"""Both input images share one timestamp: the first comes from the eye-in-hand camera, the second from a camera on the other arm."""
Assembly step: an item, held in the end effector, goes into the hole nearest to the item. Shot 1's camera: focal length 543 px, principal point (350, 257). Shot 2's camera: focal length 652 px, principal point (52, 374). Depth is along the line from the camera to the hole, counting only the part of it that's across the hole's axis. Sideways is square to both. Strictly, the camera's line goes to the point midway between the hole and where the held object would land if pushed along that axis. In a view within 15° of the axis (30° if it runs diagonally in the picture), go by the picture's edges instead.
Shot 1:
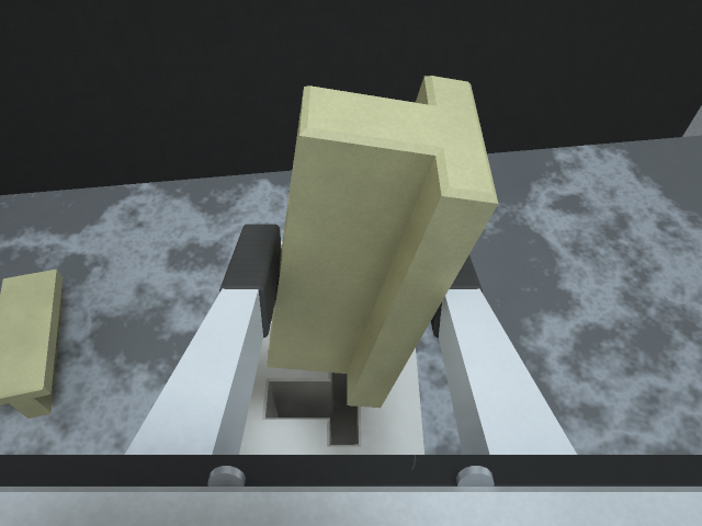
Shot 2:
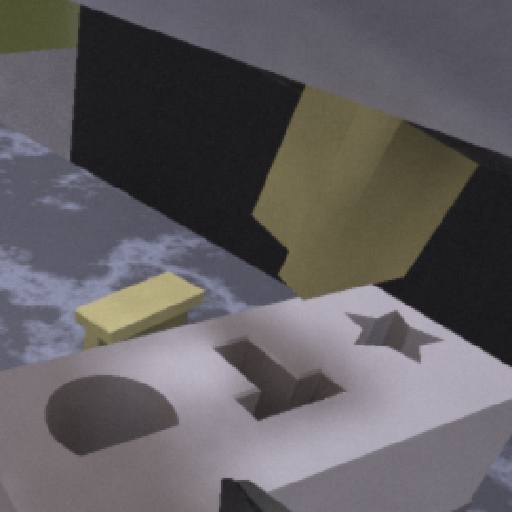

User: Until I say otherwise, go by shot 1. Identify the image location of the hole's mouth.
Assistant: (312, 398)
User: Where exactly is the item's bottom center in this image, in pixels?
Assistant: (324, 352)
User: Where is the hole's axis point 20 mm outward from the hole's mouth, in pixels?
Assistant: (309, 376)
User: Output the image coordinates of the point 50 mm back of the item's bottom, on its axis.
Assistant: (353, 258)
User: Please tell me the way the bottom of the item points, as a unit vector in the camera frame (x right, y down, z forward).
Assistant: [-0.18, 0.61, 0.77]
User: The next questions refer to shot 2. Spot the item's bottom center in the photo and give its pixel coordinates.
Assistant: (309, 250)
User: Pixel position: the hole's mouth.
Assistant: (265, 370)
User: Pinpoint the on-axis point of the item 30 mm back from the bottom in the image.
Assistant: (362, 149)
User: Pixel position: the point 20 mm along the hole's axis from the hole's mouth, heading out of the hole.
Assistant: (281, 318)
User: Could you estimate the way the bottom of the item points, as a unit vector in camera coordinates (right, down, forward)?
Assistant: [-0.13, 0.68, 0.72]
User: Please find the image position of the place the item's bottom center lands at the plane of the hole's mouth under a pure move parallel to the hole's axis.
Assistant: (267, 385)
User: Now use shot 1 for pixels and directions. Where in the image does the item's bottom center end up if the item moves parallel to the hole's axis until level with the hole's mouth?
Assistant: (328, 409)
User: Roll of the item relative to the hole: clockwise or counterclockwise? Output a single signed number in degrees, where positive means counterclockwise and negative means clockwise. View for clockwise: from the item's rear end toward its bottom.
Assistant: 0
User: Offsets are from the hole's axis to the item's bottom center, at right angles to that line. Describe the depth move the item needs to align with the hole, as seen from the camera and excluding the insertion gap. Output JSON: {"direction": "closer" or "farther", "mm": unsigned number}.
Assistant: {"direction": "farther", "mm": 5.5}
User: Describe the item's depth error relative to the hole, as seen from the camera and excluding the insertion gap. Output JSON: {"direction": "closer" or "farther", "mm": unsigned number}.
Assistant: {"direction": "closer", "mm": 5.5}
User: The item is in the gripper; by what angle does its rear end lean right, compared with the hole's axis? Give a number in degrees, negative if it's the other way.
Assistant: 11
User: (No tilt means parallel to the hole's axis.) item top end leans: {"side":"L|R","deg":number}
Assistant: {"side":"R","deg":11}
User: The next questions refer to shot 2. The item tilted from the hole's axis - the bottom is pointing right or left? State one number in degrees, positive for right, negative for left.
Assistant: -8
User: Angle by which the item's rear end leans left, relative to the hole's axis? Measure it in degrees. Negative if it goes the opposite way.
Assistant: -8
